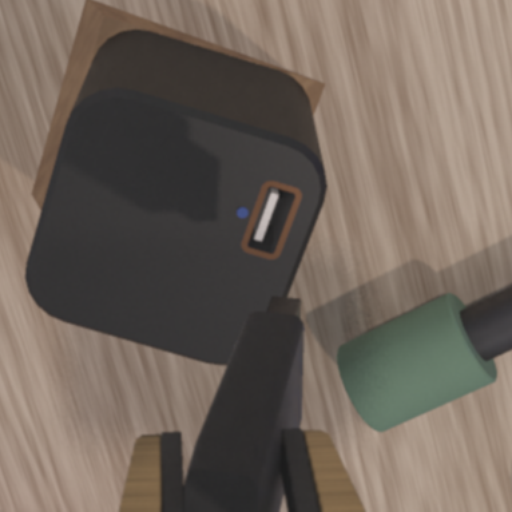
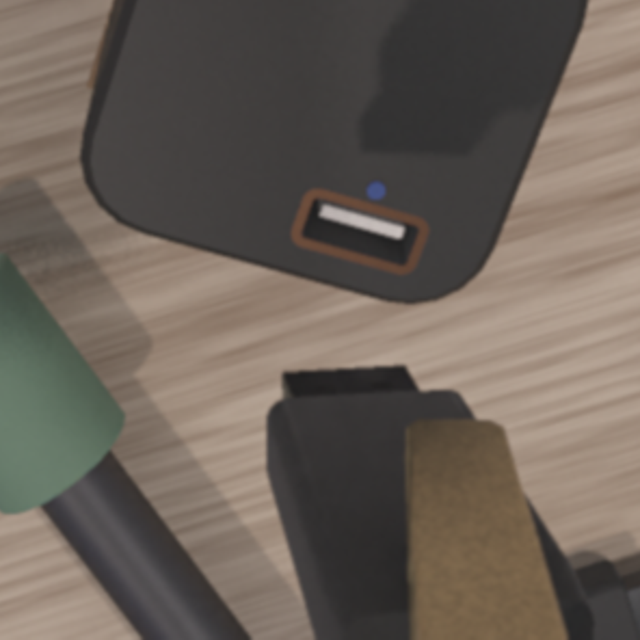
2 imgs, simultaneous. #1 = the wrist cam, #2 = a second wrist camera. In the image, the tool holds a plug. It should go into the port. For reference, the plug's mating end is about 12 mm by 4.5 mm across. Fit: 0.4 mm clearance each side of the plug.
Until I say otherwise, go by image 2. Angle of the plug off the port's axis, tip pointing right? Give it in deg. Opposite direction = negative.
-7
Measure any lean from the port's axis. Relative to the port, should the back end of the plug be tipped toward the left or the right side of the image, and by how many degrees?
Toward the left side, 7 degrees
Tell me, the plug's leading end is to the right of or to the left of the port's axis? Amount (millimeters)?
left, 3.7 mm
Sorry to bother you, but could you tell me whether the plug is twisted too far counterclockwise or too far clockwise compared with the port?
Counterclockwise
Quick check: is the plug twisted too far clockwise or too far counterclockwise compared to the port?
counterclockwise
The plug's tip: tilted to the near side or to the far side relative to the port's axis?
far side
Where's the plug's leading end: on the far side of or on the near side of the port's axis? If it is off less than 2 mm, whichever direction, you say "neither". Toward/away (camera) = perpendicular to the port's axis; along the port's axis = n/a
neither
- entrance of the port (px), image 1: (271, 220)
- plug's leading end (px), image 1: (285, 333)
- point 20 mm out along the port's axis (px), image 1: (275, 273)
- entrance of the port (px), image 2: (360, 231)
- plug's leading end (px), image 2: (344, 389)
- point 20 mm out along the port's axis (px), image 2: (373, 316)
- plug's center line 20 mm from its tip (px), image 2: (381, 471)
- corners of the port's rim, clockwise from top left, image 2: (313, 196), (421, 226), (405, 267), (299, 236)
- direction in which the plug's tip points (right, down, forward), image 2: [-0.16, -0.13, 0.98]
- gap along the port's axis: 32.5 mm
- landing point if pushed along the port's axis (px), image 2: (327, 240)
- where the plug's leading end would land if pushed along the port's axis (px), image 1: (276, 238)
